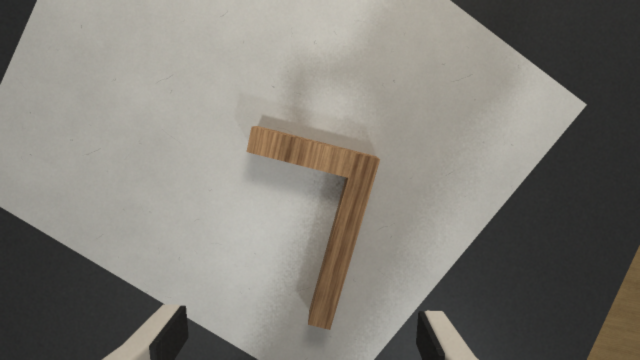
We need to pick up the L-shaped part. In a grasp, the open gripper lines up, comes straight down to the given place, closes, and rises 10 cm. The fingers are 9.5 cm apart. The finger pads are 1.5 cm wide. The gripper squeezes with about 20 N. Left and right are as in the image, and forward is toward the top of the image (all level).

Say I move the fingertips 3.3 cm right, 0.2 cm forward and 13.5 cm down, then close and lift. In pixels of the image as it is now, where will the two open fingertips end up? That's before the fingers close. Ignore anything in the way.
[297, 216] and [411, 218]

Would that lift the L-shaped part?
Yes

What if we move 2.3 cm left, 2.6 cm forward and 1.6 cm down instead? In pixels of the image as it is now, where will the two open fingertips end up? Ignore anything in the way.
[148, 246] and [358, 251]
